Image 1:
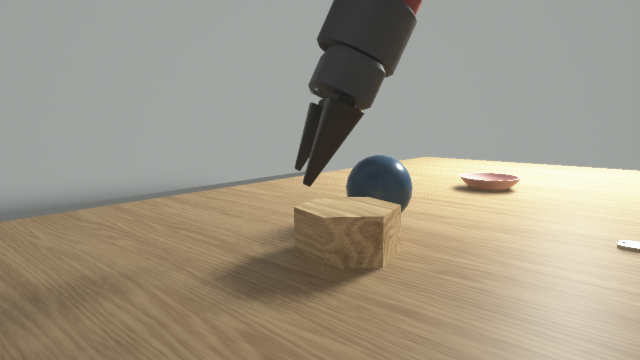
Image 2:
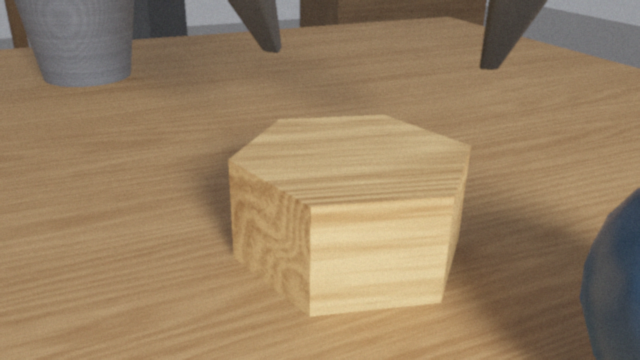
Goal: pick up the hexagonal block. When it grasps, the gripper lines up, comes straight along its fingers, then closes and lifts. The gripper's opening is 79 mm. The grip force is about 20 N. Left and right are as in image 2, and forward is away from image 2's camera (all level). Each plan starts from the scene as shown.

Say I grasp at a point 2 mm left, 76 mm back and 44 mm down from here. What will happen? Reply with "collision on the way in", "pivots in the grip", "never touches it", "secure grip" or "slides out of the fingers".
collision on the way in

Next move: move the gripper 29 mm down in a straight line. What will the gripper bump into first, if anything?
Nothing

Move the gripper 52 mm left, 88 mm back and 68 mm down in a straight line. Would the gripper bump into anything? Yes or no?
Yes
